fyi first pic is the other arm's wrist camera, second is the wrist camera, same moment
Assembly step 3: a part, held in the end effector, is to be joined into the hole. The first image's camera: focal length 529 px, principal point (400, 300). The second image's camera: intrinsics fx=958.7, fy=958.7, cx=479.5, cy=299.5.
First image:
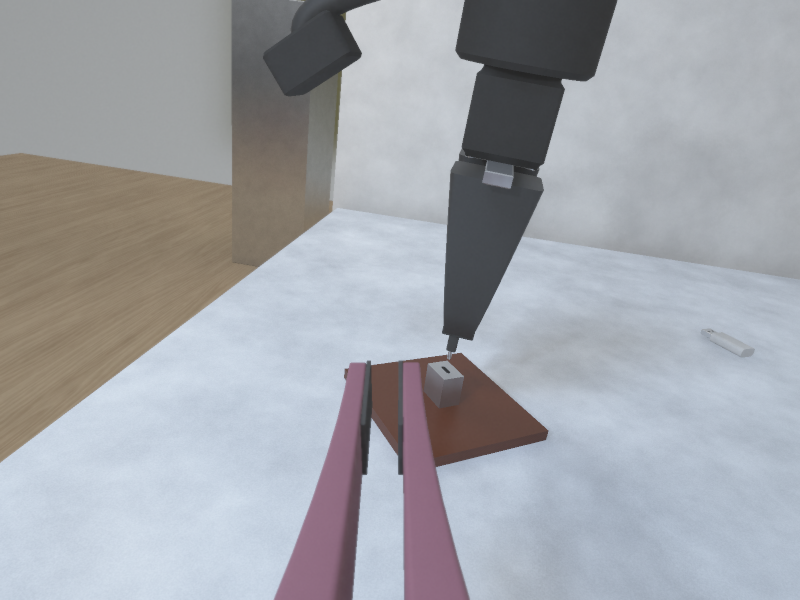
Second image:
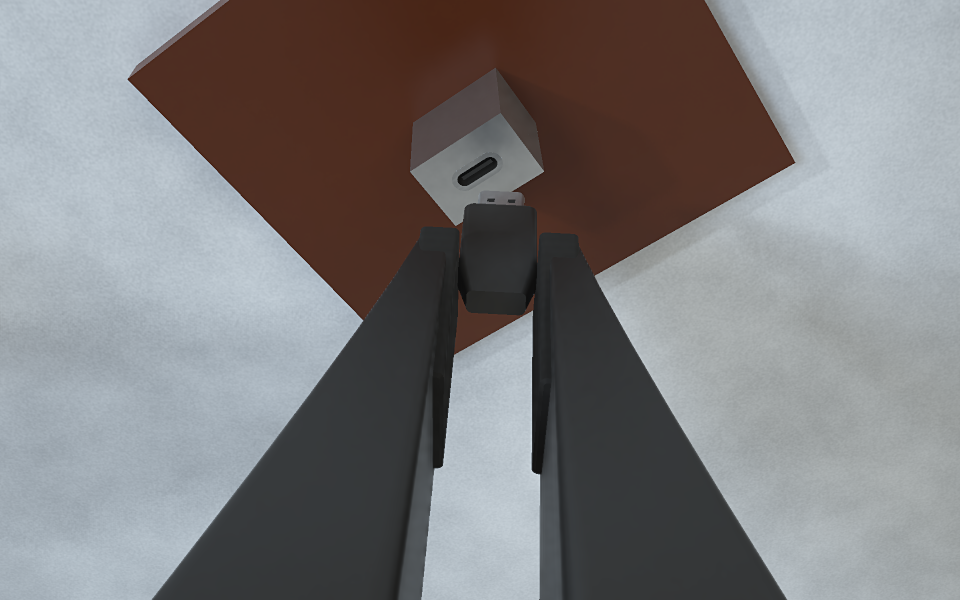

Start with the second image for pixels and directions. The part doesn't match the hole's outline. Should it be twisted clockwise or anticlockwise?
anticlockwise
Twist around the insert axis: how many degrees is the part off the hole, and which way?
36.5°, clockwise
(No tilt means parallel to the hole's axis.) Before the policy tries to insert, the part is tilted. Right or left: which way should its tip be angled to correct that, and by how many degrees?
Left, 4.5 degrees
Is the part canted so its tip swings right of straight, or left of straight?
Right
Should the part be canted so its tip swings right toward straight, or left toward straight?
Left
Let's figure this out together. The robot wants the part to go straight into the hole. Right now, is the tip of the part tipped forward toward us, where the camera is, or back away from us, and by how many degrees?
Forward toward us, 2.7 degrees.
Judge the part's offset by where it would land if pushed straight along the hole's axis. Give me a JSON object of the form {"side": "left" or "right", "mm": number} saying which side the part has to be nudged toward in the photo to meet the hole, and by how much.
{"side": "left", "mm": 4.1}
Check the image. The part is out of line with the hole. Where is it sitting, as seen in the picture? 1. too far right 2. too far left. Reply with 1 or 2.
1
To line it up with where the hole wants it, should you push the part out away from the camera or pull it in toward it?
Pull in
